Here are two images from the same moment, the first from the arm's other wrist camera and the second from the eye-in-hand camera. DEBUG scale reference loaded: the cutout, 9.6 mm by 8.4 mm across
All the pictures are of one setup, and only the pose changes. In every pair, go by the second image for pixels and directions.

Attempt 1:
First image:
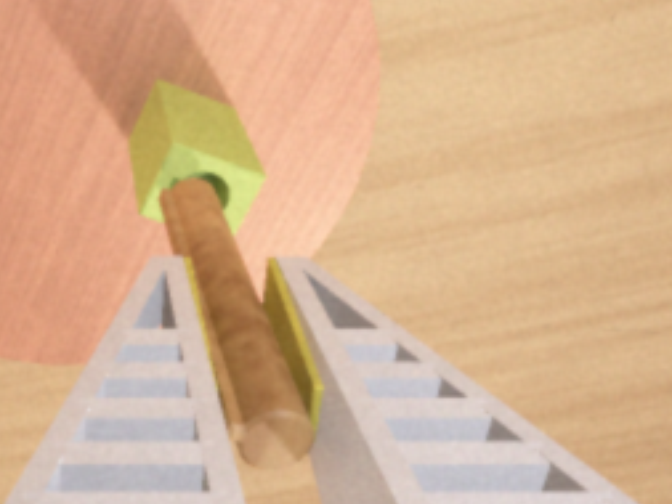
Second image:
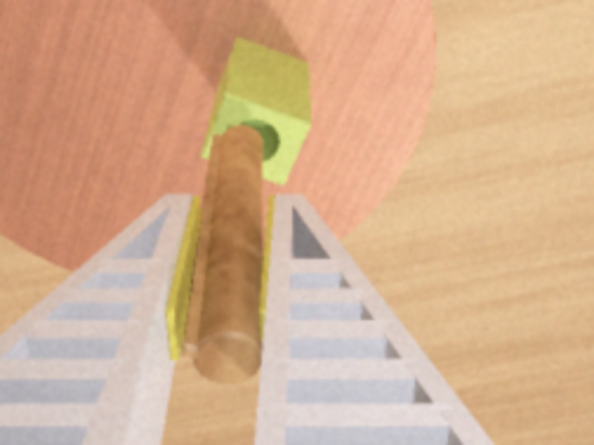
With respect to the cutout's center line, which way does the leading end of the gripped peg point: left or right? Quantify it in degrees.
2° left
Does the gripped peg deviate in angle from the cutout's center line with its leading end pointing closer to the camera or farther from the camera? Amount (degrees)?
0°
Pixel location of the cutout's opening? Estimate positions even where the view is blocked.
(255, 141)
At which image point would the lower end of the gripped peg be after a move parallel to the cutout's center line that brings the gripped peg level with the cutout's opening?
(242, 135)

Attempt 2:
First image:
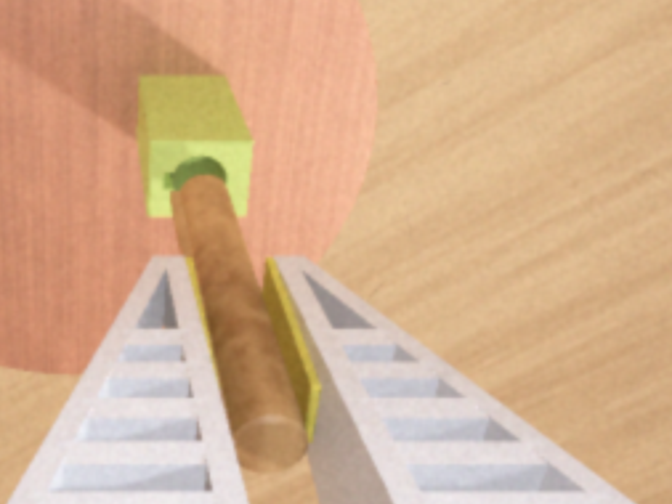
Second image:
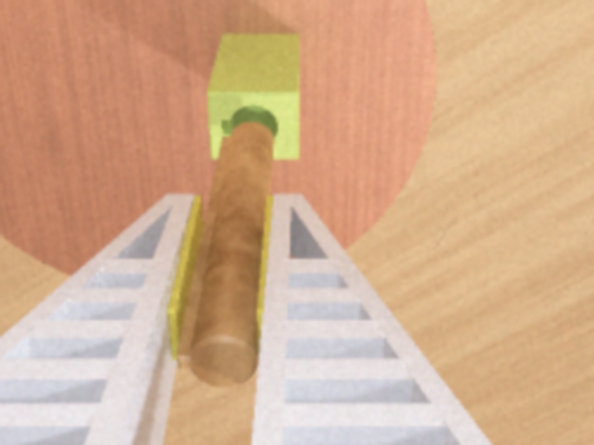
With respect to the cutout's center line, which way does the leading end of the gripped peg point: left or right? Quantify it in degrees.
0°
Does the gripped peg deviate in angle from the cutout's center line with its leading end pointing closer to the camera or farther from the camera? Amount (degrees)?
0°
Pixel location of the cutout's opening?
(253, 127)
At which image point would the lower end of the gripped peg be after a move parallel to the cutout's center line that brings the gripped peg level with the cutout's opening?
(253, 127)

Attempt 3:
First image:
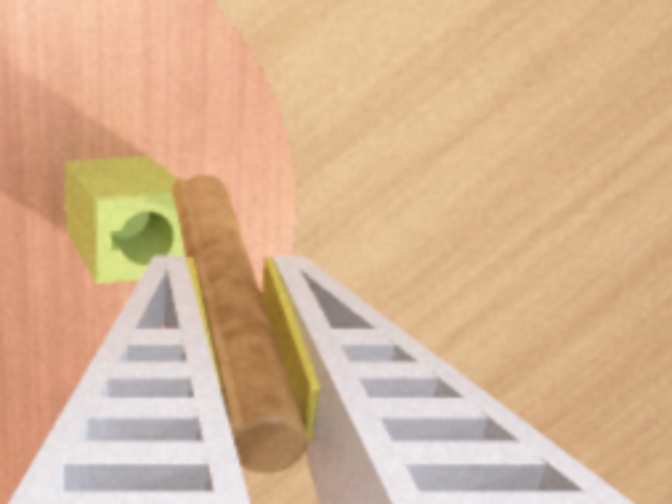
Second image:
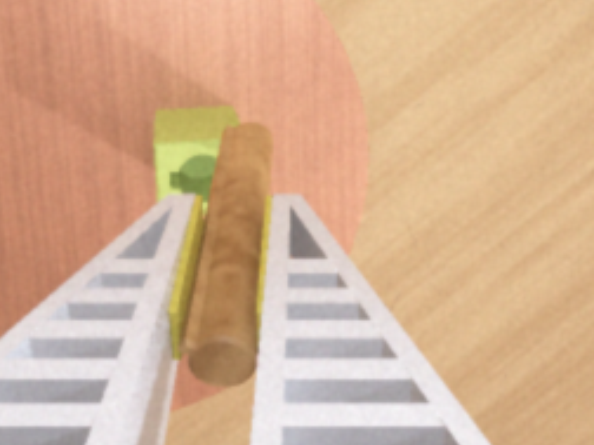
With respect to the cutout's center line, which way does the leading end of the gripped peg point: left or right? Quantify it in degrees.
13° right
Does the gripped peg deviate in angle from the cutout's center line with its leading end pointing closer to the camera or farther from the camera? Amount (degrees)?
12° closer
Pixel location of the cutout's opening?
(202, 178)
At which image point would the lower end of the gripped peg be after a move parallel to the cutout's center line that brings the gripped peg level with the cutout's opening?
(250, 138)

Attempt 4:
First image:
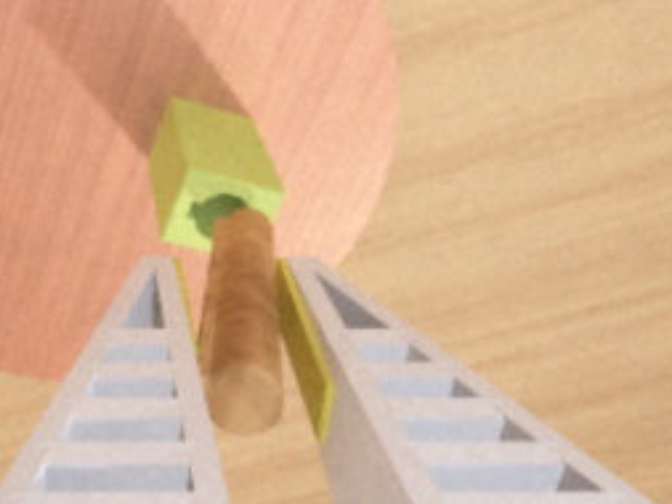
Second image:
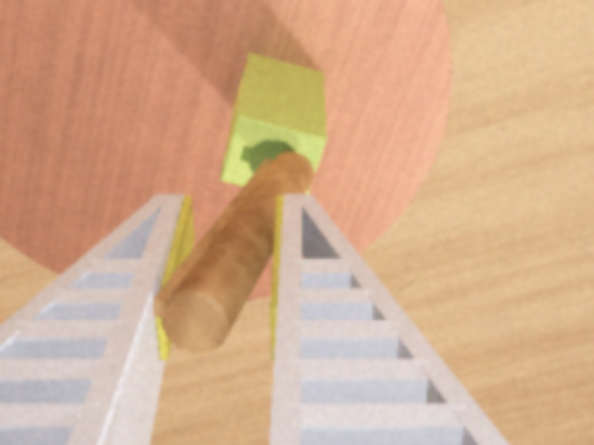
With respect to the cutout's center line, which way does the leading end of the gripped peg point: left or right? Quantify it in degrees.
12° right
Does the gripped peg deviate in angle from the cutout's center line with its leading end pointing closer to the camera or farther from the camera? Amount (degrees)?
11° farther
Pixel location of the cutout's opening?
(272, 160)
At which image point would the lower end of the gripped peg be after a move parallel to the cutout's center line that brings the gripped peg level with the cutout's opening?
(293, 164)

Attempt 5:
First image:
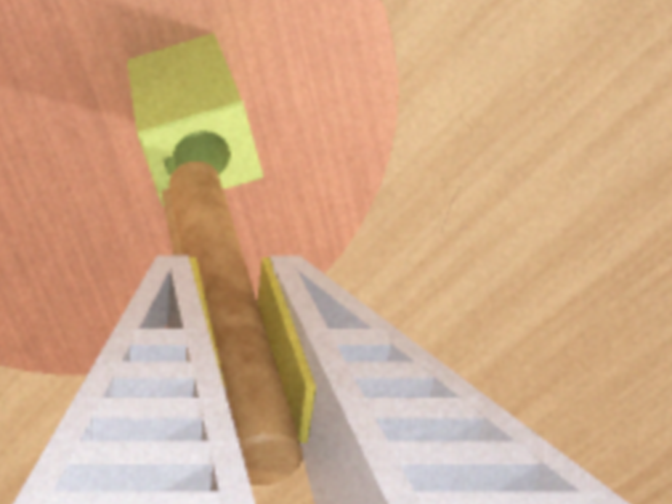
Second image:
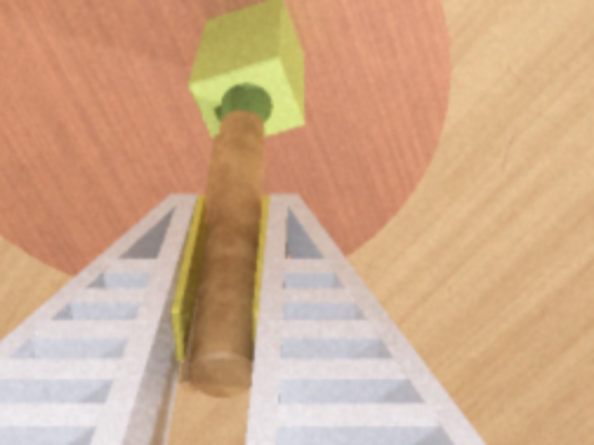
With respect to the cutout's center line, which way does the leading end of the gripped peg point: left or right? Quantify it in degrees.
2° left
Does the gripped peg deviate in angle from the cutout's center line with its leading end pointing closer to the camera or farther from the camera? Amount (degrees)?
3° closer
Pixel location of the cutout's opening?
(246, 106)
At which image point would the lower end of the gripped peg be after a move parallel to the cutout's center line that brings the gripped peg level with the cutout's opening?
(242, 126)
